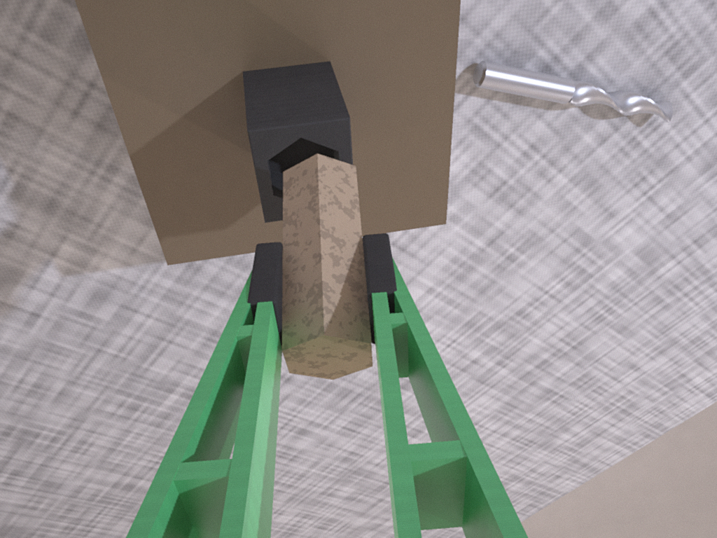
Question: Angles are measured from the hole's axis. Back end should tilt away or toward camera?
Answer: toward

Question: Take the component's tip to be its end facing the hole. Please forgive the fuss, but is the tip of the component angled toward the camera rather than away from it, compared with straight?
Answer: Yes

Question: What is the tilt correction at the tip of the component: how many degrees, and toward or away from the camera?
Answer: 13° away from the camera

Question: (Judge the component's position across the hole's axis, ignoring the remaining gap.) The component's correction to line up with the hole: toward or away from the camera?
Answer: Away

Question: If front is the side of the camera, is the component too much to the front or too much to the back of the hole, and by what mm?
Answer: Too much to the front, 3.0 mm.

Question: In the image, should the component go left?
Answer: Yes

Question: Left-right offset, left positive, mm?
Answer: -3.5 mm

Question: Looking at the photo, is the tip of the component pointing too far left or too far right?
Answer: It's pointing too far right.

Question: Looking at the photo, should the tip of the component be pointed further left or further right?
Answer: It should be pointed further left.

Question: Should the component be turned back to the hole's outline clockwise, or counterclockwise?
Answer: clockwise
